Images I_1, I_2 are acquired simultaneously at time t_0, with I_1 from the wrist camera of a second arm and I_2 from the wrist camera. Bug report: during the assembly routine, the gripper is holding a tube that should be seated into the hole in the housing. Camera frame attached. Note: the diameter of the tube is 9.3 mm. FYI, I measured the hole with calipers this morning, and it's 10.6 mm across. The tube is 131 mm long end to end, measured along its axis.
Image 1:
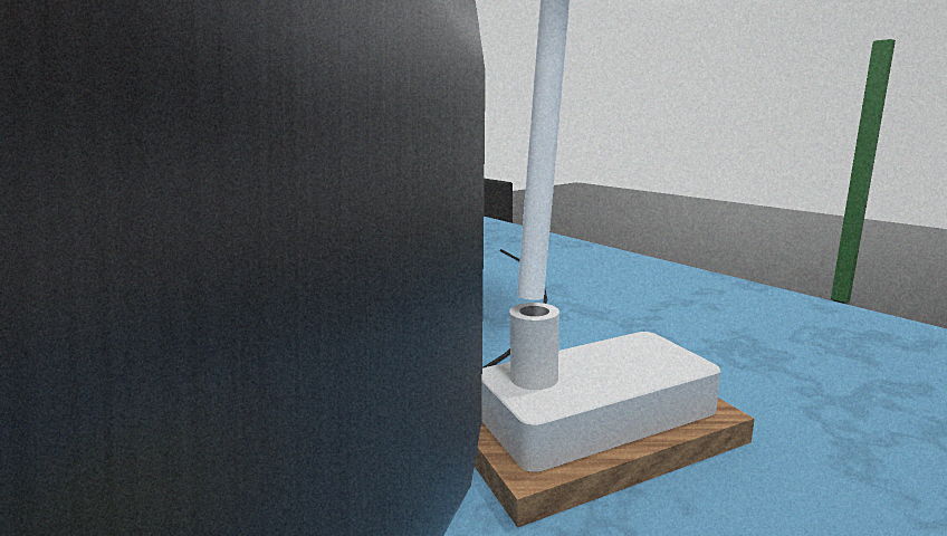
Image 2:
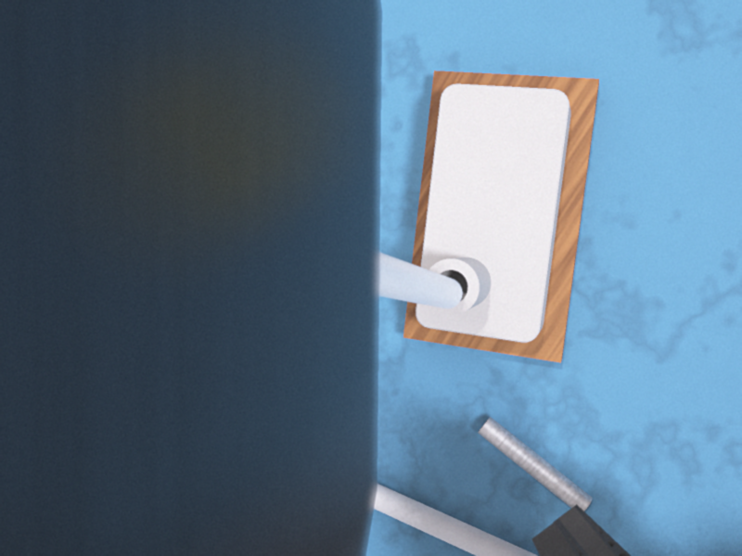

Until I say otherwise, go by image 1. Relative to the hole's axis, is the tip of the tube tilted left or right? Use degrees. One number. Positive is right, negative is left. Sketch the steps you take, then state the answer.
Tip at (530, 296)
50 mm back along its center line: (542, 149)
If it were straight, that would be at (530, 149)
The difference has a component of 12.4 px right
At about 3.1 px/mm, that's 12.4 / 3.1 = 4.0 mm
Its rear end leans asin(4.0 / 50) = 5° that way, so its tip points left
Final answer: -5

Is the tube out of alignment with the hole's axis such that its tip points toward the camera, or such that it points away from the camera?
toward
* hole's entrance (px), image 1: (534, 311)
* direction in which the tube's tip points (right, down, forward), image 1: [-0.06, 0.98, 0.17]
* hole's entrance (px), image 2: (451, 286)
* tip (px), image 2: (447, 293)
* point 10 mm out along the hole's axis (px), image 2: (444, 288)
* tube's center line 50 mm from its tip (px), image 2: (396, 279)
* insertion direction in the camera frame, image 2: [0.30, -0.05, 0.95]
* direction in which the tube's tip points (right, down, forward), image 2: [0.34, 0.09, 0.94]
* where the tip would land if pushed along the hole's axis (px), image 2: (450, 292)
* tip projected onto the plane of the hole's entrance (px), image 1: (530, 311)
